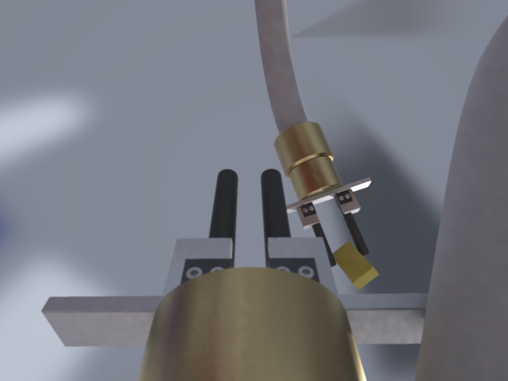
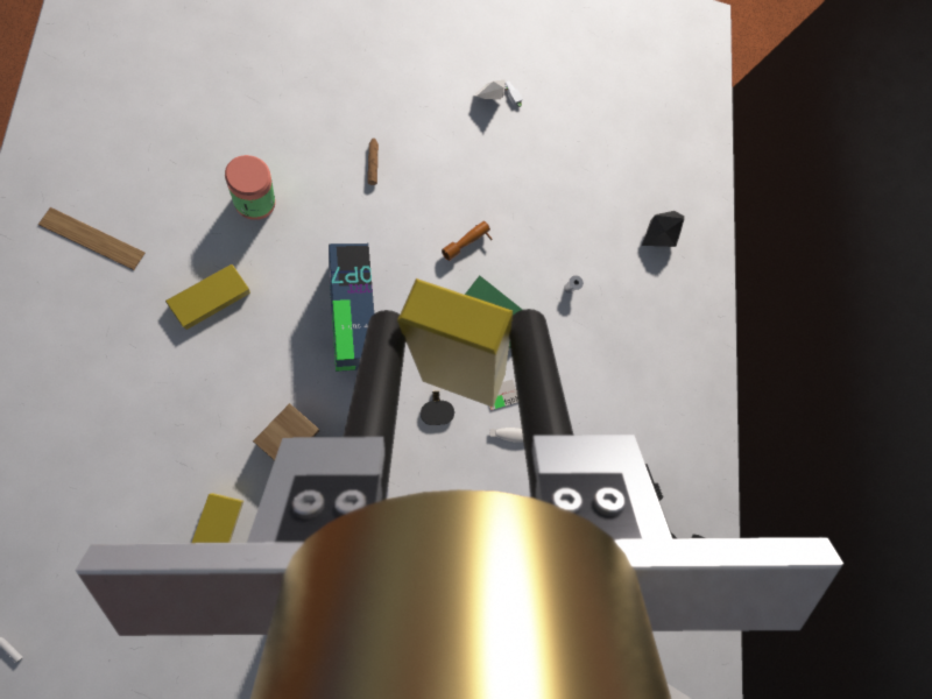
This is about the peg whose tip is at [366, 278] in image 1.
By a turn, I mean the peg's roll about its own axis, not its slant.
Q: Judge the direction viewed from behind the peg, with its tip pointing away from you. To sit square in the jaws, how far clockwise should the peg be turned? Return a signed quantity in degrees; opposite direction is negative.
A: -21.6
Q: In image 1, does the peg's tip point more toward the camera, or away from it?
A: Toward
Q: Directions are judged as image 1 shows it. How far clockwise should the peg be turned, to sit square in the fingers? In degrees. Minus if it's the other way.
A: +21.6
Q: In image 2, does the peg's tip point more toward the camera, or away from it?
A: Away
